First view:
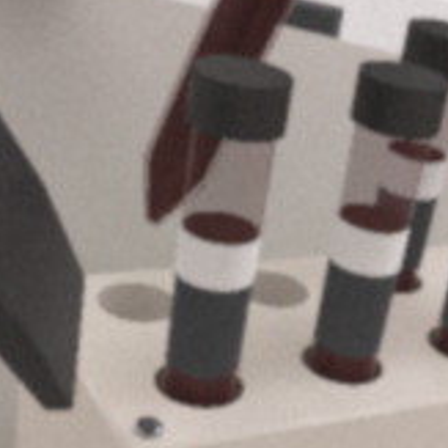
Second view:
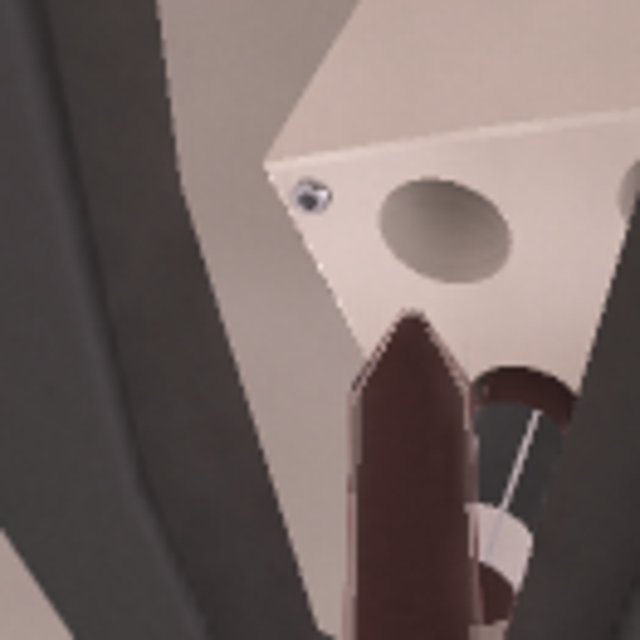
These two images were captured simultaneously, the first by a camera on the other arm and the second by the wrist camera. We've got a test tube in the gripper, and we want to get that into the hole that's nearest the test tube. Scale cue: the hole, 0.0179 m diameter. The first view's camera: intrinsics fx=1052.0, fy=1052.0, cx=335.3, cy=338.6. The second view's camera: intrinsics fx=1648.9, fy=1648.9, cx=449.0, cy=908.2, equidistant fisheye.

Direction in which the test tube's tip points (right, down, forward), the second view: [-0.02, -0.91, 0.42]
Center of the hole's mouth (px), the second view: (444, 232)
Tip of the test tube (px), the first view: (151, 221)
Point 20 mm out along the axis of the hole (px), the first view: (147, 218)
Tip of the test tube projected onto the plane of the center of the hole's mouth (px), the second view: (453, 225)
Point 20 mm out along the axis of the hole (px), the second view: (400, 333)
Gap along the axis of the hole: 1.9 cm
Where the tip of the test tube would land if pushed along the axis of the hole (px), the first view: (143, 298)
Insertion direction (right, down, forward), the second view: [0.27, -0.86, 0.42]
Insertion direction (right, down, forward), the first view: [-0.18, 0.86, 0.49]
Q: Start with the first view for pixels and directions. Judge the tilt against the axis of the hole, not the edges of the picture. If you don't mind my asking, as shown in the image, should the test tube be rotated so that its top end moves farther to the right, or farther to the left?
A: Its top end should move 17° farther to the left.
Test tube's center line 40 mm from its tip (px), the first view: (229, 52)
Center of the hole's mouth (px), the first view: (138, 301)
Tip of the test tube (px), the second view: (411, 319)
